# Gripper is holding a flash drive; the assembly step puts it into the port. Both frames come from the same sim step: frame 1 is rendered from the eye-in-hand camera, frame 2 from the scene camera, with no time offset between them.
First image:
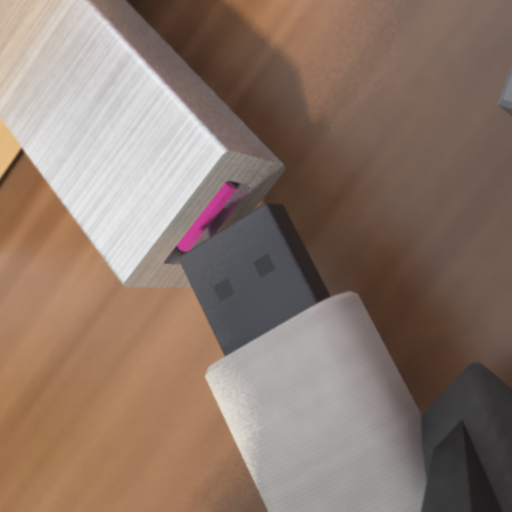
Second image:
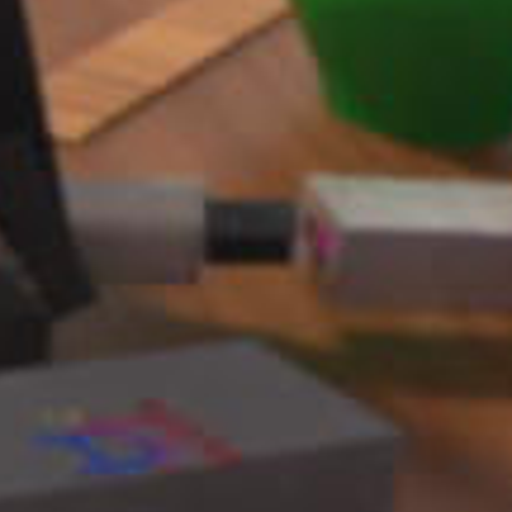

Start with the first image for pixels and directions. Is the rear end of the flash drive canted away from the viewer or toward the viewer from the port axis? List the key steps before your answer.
If it were straight, the flash drive would be seen about 61° from end-on
It's seen about 77° from end-on
Its rear end leans 77 - 61 = 16° away from the viewer, so its leading end points toward the viewer
=> away
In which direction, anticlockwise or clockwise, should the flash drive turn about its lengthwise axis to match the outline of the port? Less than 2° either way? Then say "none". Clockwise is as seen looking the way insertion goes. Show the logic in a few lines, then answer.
Across its leading end, its midline runs from (187, 256) to (274, 202)
Matched to the port, that would run from (189, 256) to (273, 202)
So it's rolled about 4° clockwise
=> anticlockwise
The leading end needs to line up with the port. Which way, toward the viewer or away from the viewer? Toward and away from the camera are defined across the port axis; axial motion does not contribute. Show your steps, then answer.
The first image: leading end at (230, 229), port at (207, 224)
The second image: leading end at (295, 232), port at (316, 240)
Let g be the gap along the axis, d the offset away from the first image's camera, and s the offset to the right in the first image
s ≈ 1.5 mm
In the first image it looks 2.0 mm out along the axis: 0.86 g + 0.5 d = 2.0
In the second image it looks -0.9 mm across the axis (down is positive): 0.72 d + 0.7 s = -0.9
Solving: g = 3.9 mm, d = -2.7 mm
=> away
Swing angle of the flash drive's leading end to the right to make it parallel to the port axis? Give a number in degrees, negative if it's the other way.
-14
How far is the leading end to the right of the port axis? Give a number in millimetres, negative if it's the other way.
1.5
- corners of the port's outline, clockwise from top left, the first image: (226, 180), (252, 185), (190, 265), (162, 263)
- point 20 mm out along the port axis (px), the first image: (317, 353)
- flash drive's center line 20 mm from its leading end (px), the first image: (314, 399)
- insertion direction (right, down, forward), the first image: [-0.66, -0.63, 0.42]
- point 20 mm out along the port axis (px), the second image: (171, 234)
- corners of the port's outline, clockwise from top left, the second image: (307, 207), (331, 239), (326, 274), (302, 241)
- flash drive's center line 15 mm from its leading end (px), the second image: (182, 230)
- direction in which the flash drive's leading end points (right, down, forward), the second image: [1.00, 0.02, -0.04]
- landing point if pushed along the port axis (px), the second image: (323, 233)
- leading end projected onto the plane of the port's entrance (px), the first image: (210, 206)
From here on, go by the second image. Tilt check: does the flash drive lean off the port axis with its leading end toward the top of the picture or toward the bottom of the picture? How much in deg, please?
2° up
